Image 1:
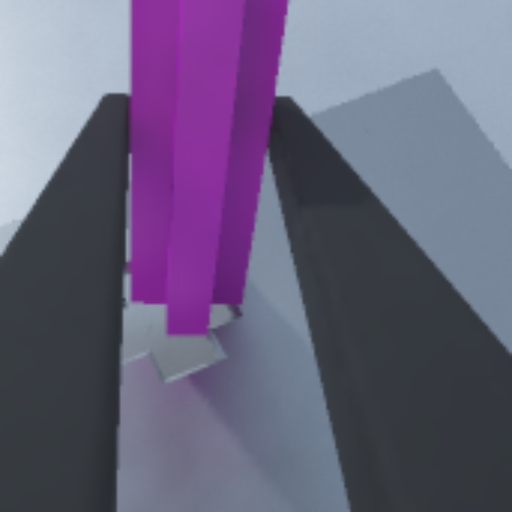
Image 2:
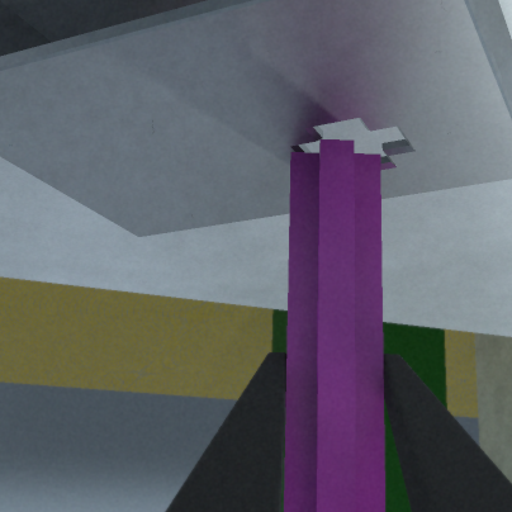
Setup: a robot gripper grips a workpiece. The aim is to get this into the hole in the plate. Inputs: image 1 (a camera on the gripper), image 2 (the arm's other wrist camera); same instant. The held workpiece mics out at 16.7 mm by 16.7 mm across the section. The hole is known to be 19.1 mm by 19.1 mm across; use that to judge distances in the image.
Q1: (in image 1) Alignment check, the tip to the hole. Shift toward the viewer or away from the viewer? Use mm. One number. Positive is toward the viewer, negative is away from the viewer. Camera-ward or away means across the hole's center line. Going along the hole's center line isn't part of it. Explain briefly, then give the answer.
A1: Image 1: tip at [186, 285], hole at [165, 313]
Image 2: tip at [334, 160], hole at [353, 148]
Let g be the gap along the axis, d the offset away from image 1's camera, and s the offset to the right in image 1
s ≈ 2.9 mm
In image 1 it looks 4.3 mm out along the axis: 0.47 g + 0.88 d - 0.02 s = 4.3
In image 2 it looks 2.1 mm out along the axis: 0.89 g + 0.45 d - 0.06 s = 2.1
Solving: g = 0.1 mm, d = 4.9 mm
Answer: +4.9
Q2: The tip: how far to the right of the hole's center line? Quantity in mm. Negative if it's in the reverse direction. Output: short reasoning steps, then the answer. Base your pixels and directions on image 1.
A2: Tip at [186, 285], hole at [165, 313]
Gap along the axis ≈ 0.2 mm
Pushed straight in, it lands at [186, 286]
Its miss has a component of 19.1 px to the right
Scale that way ≈ 6.68 px/mm
Offset = 19.1 / 6.68 = 2.9 mm
Answer: +2.9
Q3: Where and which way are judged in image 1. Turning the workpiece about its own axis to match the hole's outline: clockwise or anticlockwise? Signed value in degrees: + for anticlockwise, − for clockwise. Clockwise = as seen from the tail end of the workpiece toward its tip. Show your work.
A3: Across its tip, its midline runs from [130, 285] to [241, 286]
Matched to the hole, that would run from [135, 305] to [235, 266]
So it's rolled about 24° clockwise
Answer: +24
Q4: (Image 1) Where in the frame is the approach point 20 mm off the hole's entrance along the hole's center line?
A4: [168, 244]
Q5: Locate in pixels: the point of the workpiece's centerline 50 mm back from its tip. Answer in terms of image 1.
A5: [201, 77]
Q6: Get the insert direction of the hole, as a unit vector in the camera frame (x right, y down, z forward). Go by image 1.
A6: [-0.03, 0.66, 0.75]
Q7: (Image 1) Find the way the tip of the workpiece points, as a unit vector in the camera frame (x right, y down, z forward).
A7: [-0.03, 0.66, 0.75]
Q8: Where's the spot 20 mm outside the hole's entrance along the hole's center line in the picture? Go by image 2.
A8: [353, 250]
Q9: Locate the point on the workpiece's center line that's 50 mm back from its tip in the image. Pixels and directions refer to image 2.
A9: [334, 423]
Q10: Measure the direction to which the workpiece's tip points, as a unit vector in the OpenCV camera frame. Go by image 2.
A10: [0.01, -0.96, 0.28]
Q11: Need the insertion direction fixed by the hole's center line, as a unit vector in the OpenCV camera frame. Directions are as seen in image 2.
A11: [0.01, -0.96, 0.28]
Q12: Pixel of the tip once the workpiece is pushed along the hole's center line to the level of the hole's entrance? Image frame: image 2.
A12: [334, 159]
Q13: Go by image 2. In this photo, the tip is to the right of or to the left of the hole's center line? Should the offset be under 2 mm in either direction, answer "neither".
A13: left
